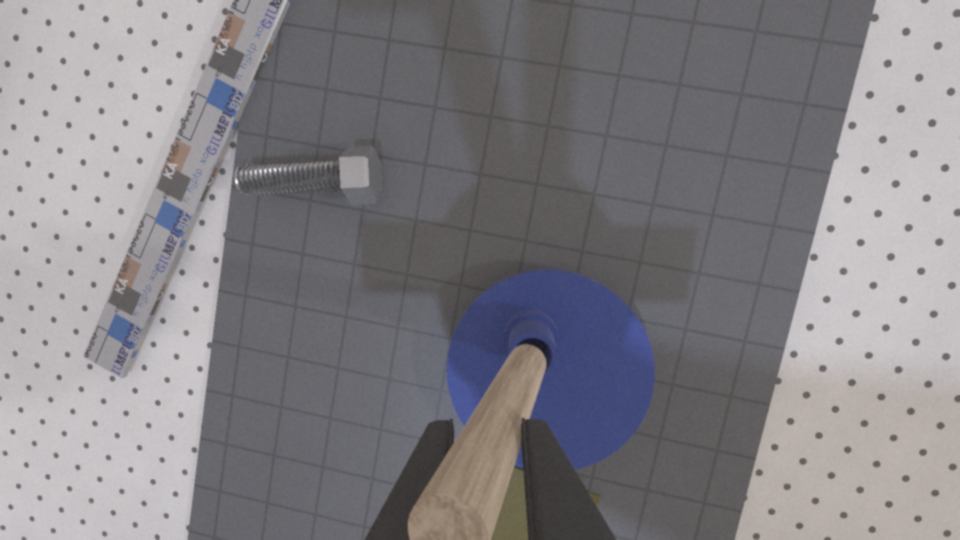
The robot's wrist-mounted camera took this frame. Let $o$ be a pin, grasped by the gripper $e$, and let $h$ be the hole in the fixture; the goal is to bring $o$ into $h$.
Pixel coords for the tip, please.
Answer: [527, 363]
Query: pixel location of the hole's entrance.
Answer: [532, 356]
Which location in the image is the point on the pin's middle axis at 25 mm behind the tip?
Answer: [512, 394]
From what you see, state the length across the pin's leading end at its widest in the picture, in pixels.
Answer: 39 px
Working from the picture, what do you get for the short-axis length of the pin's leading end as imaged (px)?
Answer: 36 px
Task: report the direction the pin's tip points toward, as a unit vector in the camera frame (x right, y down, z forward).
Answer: [0.24, -0.10, 0.97]
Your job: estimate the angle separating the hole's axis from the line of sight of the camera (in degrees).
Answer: 16 degrees
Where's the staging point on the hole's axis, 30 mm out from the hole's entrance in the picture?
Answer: [534, 391]
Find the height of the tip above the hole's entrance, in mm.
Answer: 7 mm
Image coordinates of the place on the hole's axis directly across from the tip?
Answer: [532, 363]
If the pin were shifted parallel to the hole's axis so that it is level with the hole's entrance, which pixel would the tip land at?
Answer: [526, 356]
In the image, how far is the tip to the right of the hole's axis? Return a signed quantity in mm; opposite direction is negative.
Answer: -2
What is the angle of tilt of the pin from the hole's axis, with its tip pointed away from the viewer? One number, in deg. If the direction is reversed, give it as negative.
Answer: 0
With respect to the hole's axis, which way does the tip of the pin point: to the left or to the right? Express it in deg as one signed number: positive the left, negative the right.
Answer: -8
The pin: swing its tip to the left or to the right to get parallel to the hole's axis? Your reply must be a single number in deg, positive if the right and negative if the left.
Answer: -8
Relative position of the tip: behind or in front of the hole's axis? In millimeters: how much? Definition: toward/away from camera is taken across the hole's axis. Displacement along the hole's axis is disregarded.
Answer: 0 mm
